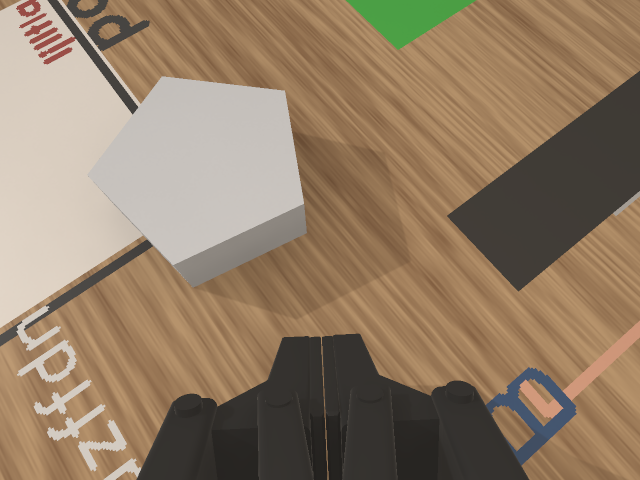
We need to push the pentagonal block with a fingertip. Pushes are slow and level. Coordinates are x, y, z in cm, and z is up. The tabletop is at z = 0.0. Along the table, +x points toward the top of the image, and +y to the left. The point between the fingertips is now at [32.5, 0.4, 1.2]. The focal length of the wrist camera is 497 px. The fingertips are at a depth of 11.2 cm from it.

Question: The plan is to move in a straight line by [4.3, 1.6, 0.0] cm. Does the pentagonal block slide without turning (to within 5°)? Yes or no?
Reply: No

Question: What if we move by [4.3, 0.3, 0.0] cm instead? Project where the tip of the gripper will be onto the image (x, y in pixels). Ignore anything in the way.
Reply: [311, 202]

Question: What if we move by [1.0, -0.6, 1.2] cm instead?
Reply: [351, 319]

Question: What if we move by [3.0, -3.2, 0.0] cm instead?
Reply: [451, 248]
